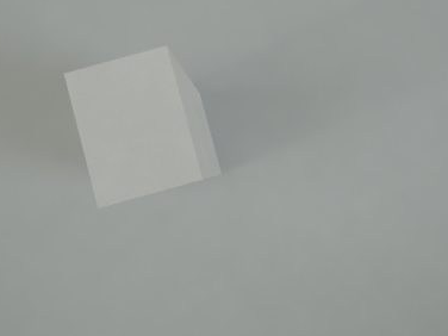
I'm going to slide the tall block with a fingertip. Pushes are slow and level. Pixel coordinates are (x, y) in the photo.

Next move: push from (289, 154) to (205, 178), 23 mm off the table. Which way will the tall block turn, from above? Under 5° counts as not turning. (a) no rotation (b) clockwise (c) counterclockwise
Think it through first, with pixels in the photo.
In the photo, it goes mostly left.
The center of mass is at (161, 136). Projected to the push's height, it's at (172, 139).
The push's line passes below the center of mass.
Pushing left, below the center of mass, turns it clockwise.
Answer: b
